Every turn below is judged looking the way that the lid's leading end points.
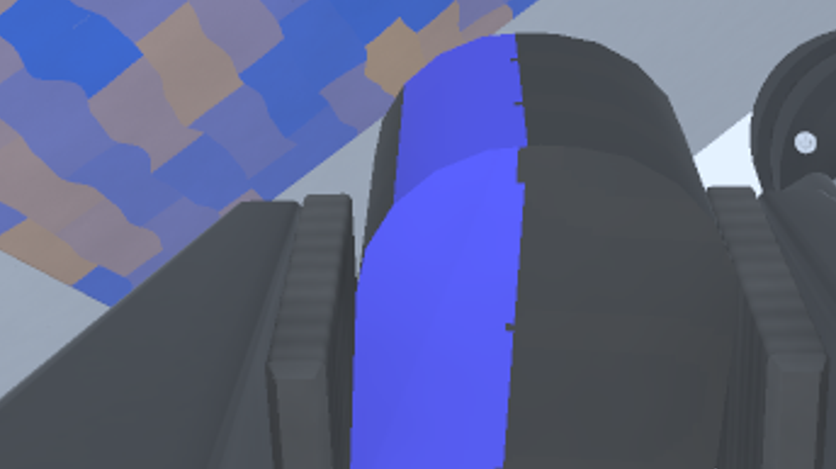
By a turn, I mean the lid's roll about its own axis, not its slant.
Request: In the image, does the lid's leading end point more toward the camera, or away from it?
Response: away
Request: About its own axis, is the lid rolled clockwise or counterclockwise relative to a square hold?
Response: clockwise
